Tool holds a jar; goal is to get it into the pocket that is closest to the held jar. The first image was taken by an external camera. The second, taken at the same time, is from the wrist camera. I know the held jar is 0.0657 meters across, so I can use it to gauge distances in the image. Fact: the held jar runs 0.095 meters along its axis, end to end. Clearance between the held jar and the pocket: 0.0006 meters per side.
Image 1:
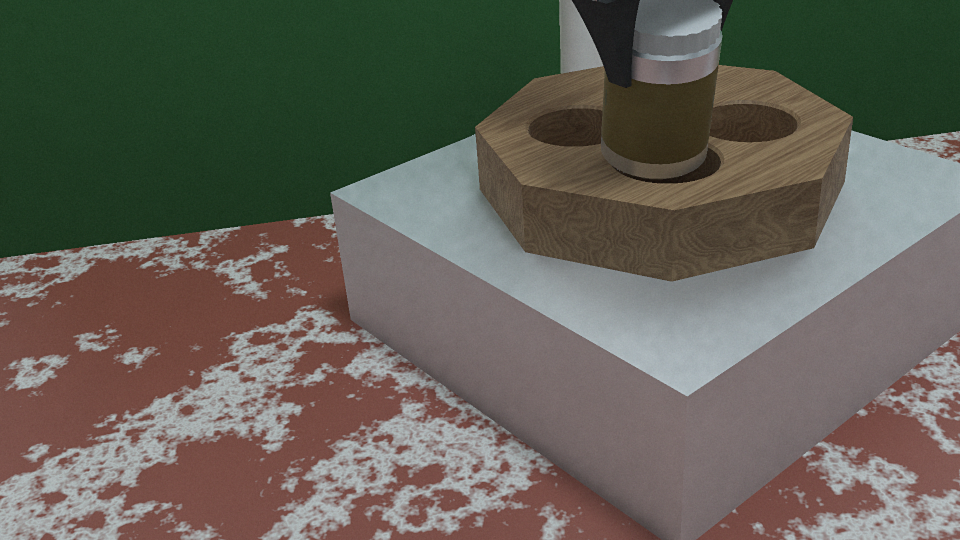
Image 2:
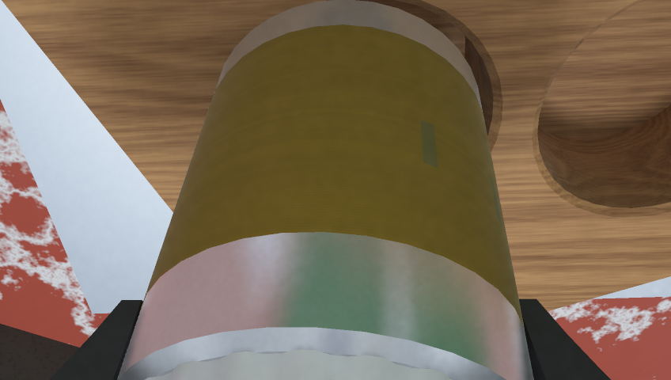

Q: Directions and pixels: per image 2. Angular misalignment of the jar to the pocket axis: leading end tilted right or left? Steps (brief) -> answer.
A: Leading end at [346, 116]
50 mm back along its center line: [335, 277]
If it were straight, that would be at [353, 252]
The difference has a component of 21.5 px left
At about 5.27 px/mm, that's 21.5 / 5.27 = 4.1 mm
Its tail end leans asin(4.1 / 50) = 5° that way, so its leading end points right
Answer: right
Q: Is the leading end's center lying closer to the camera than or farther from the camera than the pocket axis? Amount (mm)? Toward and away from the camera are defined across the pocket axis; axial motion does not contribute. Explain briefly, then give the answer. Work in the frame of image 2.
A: Image 2: leading end at [346, 116], pocket at [367, 125]
Image 1: leading end at [653, 151], pocket at [666, 158]
Let g be the gap along the axis, d the offset away from image 2's camera, and s the offset to the right in image 2
s ≈ -5.3 mm
In image 2 it looks -2.9 mm out along the axis: 0.52 g + 0.85 d + 0.03 s = -2.9
In image 1 it looks 4.4 mm out along the axis: 0.9 g - 0.26 d + 0.34 s = 4.4
Solving: g = 5.1 mm, d = -6.3 mm
Answer: 6.3 mm closer
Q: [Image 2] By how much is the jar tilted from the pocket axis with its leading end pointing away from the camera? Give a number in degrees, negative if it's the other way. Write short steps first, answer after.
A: Leading end at [346, 116]
50 mm back along its center line: [335, 277]
If it were straight, that would be at [353, 252]
The difference has a component of 26.0 px farther from the camera
At about 3.79 px/mm, that's 26.0 / 3.79 = 6.9 mm
Its tail end leans asin(6.9 / 50) = 8° that way, so its leading end points closer to the camera
Answer: -8
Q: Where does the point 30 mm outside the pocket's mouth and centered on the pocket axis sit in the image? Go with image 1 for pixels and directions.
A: [667, 113]
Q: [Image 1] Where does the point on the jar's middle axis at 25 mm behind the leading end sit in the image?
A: [656, 116]
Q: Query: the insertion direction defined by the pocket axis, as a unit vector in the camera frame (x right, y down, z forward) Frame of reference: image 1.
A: [0.06, 0.85, 0.52]
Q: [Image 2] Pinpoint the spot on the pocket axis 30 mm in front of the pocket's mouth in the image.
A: [375, 194]
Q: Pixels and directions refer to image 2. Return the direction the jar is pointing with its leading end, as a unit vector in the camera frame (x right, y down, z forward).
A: [0.06, -0.71, 0.70]
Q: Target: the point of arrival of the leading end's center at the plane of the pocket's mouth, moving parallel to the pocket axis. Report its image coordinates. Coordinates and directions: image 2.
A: [346, 106]
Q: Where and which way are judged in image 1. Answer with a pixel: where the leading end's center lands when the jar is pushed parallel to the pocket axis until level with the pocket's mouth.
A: [653, 158]
